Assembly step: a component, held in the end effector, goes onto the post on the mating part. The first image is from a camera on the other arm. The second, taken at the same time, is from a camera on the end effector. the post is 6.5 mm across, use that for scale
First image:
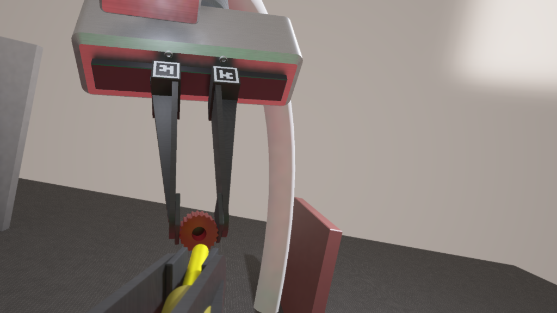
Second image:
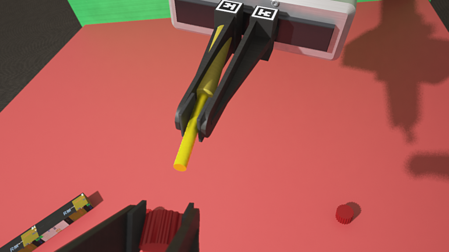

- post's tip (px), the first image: [200, 252]
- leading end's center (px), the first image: [199, 233]
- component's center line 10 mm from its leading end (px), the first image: [197, 229]
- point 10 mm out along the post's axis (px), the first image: [201, 245]
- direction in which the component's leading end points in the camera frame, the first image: [0.27, 0.02, -0.96]
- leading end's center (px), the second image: [167, 218]
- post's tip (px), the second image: [179, 167]
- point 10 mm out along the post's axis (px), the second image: [173, 185]
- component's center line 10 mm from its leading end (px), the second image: [163, 242]
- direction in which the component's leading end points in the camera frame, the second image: [0.06, -0.77, 0.63]
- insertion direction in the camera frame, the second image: [0.18, -0.74, 0.64]
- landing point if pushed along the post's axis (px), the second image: [184, 167]
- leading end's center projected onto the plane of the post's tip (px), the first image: [194, 249]
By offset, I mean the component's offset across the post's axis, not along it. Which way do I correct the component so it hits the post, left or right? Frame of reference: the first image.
right
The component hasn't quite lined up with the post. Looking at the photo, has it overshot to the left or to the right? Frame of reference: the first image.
It has overshot to the left.
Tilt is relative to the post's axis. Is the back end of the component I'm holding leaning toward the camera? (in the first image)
No.
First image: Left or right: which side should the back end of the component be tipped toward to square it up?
Right
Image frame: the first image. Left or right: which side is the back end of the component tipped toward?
Left
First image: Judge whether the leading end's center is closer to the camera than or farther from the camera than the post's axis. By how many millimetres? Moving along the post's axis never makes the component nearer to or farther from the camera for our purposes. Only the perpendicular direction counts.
0 mm
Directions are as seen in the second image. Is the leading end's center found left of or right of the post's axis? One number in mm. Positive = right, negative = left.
2
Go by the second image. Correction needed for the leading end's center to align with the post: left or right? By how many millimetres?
2 mm left
